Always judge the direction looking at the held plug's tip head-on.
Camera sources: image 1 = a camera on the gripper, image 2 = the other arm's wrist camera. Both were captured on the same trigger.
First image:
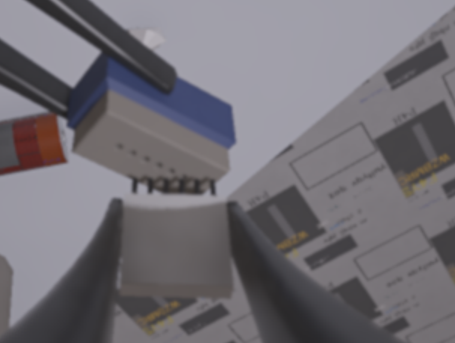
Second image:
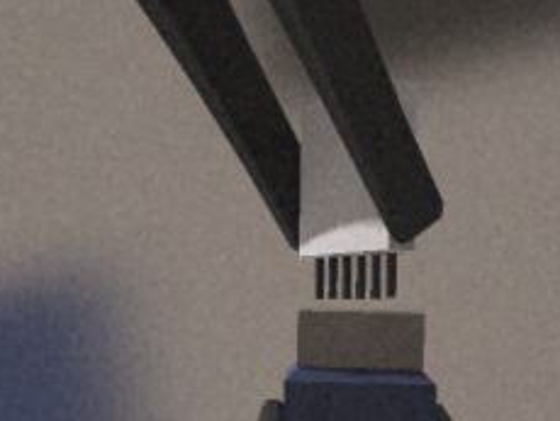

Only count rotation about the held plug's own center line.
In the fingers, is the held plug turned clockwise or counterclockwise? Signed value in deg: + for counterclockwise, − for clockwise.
0

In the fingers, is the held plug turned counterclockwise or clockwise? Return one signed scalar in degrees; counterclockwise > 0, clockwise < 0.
0
